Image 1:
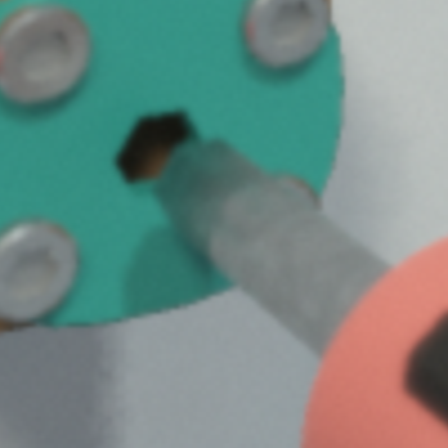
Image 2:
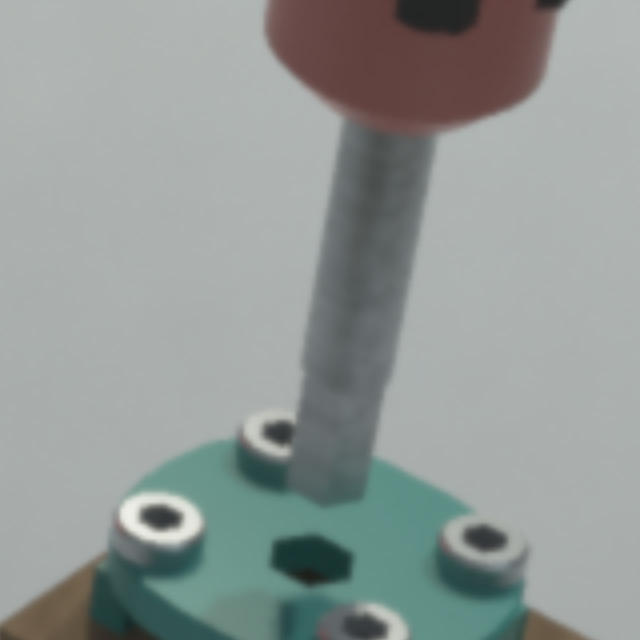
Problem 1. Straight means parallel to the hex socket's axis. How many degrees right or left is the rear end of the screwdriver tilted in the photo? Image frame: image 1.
2.0° right.
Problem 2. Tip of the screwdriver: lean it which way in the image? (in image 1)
Right
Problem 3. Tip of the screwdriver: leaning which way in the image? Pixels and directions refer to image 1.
Left
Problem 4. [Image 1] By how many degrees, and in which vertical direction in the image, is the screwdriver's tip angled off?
3.0° up
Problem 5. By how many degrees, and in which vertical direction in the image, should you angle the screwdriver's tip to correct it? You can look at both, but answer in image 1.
3.0° down
